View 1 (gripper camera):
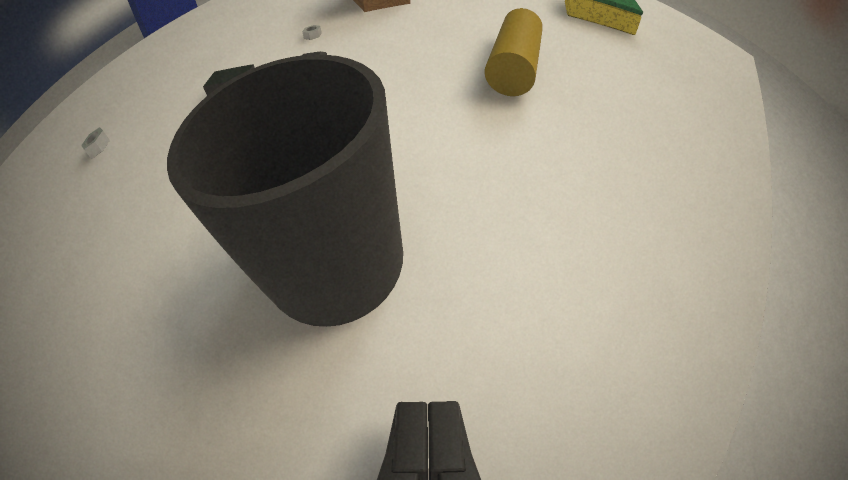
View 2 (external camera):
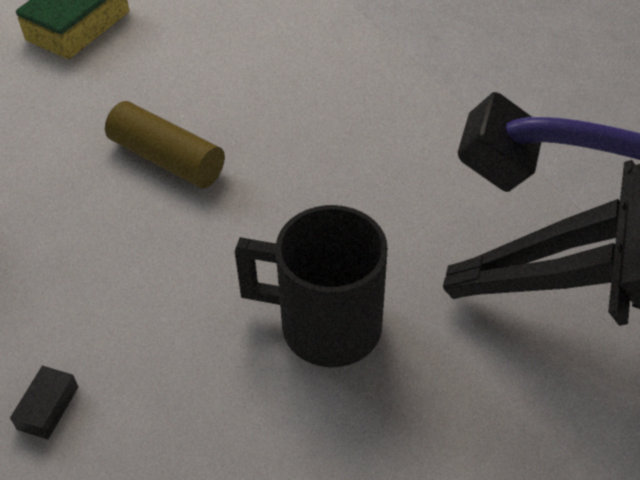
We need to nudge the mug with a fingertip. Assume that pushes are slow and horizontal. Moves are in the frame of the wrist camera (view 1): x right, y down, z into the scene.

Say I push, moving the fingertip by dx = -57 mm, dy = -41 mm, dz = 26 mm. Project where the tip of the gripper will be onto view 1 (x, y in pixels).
(288, 286)

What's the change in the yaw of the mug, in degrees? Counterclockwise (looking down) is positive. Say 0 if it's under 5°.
-21
